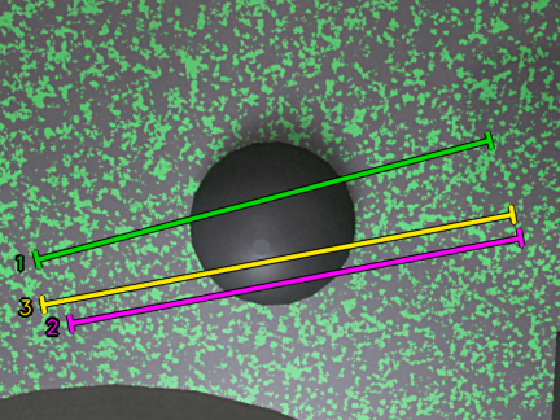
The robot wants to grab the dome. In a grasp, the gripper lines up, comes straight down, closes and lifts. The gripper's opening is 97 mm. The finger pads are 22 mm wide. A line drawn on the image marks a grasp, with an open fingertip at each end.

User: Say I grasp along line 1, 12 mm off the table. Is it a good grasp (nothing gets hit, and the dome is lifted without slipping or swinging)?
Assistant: No.
